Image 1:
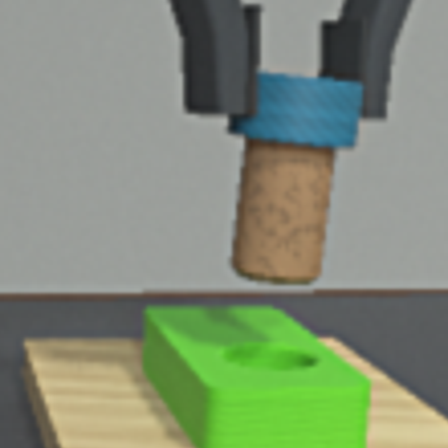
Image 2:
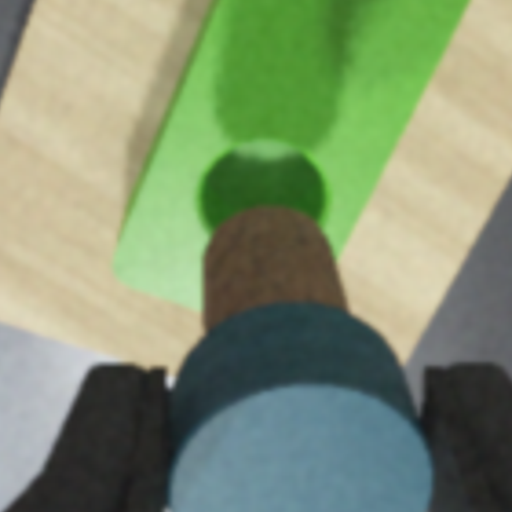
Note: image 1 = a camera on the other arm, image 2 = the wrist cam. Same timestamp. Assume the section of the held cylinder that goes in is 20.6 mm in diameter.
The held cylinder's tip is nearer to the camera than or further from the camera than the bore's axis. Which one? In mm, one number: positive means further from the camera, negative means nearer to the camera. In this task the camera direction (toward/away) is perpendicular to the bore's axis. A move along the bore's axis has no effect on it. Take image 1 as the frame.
0

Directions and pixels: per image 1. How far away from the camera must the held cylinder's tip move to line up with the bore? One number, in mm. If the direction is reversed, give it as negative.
0

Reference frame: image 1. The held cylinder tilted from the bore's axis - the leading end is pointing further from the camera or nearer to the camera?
nearer

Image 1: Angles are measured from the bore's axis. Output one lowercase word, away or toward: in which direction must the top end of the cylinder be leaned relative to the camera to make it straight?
toward
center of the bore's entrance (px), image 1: (269, 355)
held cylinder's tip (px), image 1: (274, 278)
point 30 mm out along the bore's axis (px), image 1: (278, 225)
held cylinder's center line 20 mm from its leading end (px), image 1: (284, 190)
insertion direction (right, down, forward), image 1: [-0.10, 0.98, 0.19]
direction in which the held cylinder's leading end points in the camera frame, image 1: [-0.14, 0.98, 0.15]
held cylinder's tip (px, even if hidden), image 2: (266, 258)
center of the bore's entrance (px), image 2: (263, 200)
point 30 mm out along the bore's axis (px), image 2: (269, 305)
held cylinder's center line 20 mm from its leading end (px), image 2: (279, 341)
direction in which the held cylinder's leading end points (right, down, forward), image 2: [-0.05, -0.33, 0.94]
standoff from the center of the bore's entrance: 18 mm
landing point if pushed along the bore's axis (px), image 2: (263, 200)
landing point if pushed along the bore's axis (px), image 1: (269, 355)

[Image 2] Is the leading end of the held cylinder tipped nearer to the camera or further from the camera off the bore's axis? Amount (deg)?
0°

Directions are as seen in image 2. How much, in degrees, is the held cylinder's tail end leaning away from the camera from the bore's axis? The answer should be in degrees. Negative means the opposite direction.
0
